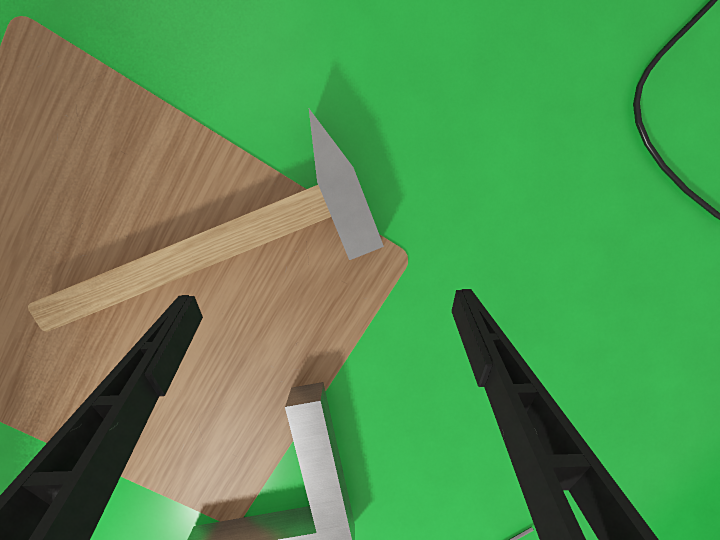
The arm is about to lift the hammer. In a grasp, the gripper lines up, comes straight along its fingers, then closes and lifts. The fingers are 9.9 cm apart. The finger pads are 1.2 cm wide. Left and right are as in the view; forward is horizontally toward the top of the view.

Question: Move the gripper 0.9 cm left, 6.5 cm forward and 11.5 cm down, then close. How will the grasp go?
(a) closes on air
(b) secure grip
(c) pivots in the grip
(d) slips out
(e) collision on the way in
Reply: a
